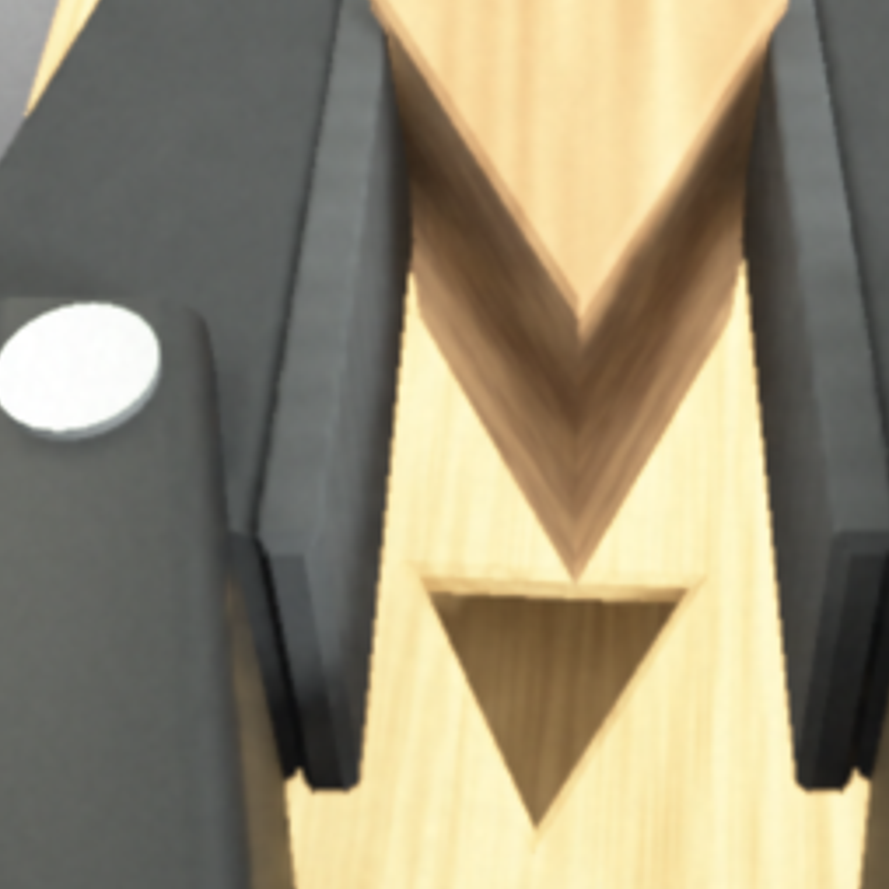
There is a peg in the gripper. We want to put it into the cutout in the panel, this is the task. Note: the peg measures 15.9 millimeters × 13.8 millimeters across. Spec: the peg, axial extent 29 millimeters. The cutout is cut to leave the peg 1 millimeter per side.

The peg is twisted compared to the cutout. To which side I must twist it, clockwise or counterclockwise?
Clockwise
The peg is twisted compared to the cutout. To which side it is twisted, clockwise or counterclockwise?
Counterclockwise
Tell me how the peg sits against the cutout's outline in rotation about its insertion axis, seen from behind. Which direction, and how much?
Counterclockwise, 4 degrees
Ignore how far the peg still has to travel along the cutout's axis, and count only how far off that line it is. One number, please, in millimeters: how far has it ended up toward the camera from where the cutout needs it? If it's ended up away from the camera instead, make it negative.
+1 mm
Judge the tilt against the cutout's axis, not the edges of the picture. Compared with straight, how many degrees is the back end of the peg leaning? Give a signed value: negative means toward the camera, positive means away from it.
-2°
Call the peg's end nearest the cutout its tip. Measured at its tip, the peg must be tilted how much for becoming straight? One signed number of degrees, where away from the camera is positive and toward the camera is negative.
-2°
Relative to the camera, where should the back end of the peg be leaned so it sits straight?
Away from the camera
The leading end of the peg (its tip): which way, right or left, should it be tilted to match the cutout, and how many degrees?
Right, 3°
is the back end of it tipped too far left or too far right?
right
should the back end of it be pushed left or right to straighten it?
left
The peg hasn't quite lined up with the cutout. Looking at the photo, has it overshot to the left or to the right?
It has overshot to the right.
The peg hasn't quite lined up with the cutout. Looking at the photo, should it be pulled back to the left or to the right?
It should be pulled back to the left.
